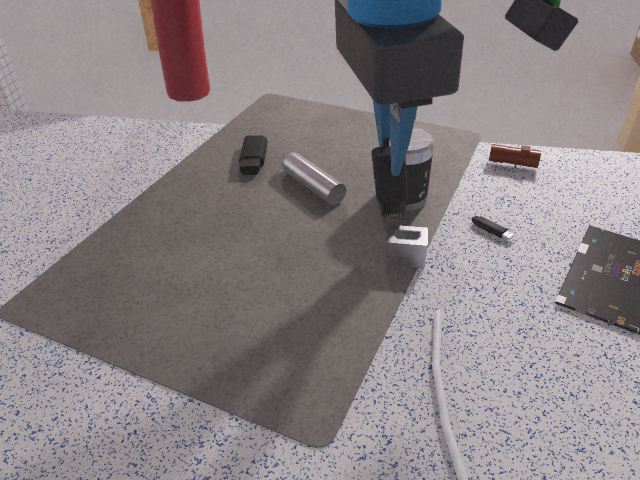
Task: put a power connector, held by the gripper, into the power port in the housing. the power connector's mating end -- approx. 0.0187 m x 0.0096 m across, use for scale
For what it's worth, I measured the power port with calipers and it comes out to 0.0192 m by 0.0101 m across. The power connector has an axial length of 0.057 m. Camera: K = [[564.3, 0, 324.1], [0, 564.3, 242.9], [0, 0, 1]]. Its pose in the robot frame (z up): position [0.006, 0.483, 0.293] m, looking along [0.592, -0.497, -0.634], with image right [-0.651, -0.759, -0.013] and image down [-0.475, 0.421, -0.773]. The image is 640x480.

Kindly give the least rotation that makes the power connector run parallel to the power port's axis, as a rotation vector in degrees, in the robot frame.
[5, -7, 0]
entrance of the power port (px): [407, 234]
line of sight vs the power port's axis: 52°
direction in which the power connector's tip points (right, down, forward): [0.15, 0.79, 0.60]
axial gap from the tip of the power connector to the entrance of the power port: 5.5 mm
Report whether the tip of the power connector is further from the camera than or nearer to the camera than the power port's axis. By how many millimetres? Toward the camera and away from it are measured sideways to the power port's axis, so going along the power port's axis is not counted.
further, 17.1 mm
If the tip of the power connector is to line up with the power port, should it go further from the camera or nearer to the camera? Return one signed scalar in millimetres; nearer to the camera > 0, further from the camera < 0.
17.1
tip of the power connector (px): [393, 214]
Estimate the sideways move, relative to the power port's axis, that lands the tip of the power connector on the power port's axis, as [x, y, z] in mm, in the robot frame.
[-20.0, 5.5, 0.0]
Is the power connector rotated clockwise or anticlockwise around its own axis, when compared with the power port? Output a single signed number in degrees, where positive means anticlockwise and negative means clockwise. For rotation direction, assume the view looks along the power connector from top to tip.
-3
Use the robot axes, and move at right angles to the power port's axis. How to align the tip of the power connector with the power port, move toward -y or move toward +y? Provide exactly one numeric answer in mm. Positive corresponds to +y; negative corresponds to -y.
5.5
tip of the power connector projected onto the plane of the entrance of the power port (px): [393, 220]
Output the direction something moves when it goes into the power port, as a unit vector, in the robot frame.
[0.00, 0.00, -1.00]
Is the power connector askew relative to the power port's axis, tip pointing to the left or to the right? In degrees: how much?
right, 8°
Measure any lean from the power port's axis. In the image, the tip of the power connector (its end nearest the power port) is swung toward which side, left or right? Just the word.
right
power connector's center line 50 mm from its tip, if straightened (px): [398, 159]
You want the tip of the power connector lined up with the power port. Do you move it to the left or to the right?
right
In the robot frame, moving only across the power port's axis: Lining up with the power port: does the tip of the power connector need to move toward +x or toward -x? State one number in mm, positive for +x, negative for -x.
-20.0
